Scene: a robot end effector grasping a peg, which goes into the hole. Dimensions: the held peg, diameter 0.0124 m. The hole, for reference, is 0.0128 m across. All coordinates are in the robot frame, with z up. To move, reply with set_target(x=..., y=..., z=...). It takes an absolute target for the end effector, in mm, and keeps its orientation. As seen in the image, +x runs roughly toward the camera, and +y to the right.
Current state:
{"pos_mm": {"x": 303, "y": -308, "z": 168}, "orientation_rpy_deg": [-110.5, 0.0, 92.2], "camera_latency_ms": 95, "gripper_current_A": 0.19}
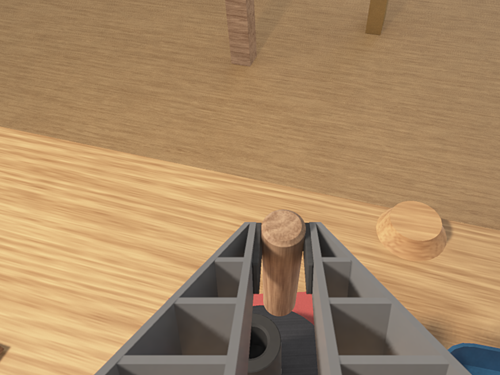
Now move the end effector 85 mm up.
set_target(x=303, y=-308, z=253)
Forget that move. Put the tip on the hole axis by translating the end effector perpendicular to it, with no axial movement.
set_target(x=315, y=-319, z=168)
